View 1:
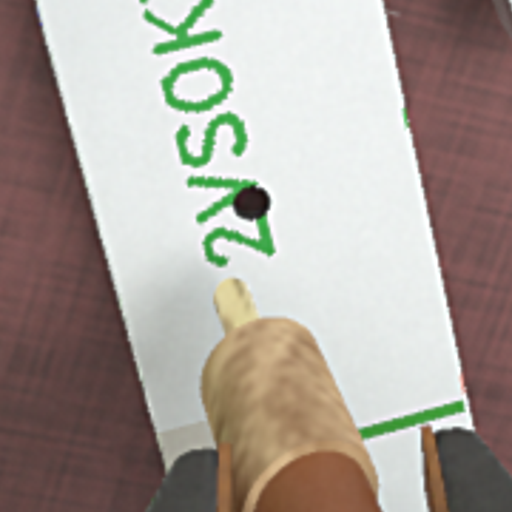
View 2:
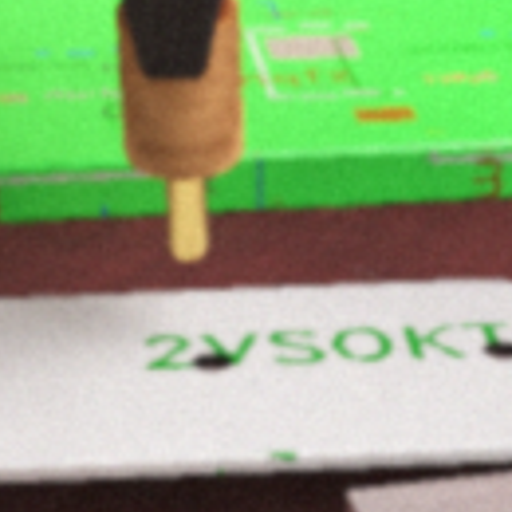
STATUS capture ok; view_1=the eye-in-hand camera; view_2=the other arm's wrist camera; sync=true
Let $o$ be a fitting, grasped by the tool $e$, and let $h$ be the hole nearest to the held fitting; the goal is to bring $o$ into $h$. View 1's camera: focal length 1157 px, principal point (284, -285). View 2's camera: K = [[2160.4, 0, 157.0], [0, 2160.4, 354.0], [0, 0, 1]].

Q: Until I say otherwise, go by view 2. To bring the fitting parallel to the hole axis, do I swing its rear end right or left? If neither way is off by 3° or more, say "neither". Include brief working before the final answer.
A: Tip at (188, 250)
10 mm back along its center line: (184, 158)
If it were straight, that would be at (187, 149)
The difference has a component of 2.9 px left
At about 11.1 px/mm, that's 2.9 / 11.1 = 0.3 mm
Its rear end leans asin(0.3 / 10) = 2° that way, so its tip points right
Final answer: neither
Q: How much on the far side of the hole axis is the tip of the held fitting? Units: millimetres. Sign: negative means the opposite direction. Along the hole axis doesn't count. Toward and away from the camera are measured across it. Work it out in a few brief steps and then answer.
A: View 2: tip at (188, 250), hole at (212, 362)
View 1: tip at (229, 291), hole at (251, 203)
Let g be the gap along the axis, d the offset away from view 2's camera, and s the offset to the right in view 2
s ≈ -2.1 mm
In view 2 it looks 10.3 mm out along the axis: 0.89 g + 0.46 d = 10.3
In view 1 it looks -3.3 mm across the axis (right is positive): -1.0 d - 0.03 s = -3.3
Solving: g = 9.8 mm, d = 3.4 mm
Final answer: 3.4
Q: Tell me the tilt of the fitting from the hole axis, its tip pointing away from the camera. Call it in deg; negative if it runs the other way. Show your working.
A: Tip at (188, 250)
10 mm back along its center line: (184, 158)
If it were straight, that would be at (187, 149)
The difference has a component of 7.3 px closer to the camera
At about 4.1 px/mm, that's 7.3 / 4.1 = 1.8 mm
Its rear end leans asin(1.8 / 10) = 10° that way, so its tip points farther from the camera
Final answer: 10
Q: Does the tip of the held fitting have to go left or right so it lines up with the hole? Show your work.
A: Tip at (188, 250), hole at (212, 362)
Gap along the axis ≈ 9.9 mm
Pushed straight in, it lands at (189, 346)
Its miss has a component of 22.4 px left
Scale that way ≈ 10.65 px/mm
Offset = 22.4 / 10.65 = 2.1 mm
Final answer: Right
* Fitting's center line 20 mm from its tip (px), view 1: (291, 452)
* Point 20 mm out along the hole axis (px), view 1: (271, 339)
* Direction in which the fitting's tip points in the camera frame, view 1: [-0.29, -0.17, 0.94]
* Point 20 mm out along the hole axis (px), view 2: (210, 162)
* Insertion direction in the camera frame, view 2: [0.02, 0.89, 0.45]
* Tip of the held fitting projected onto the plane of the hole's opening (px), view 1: (223, 227)
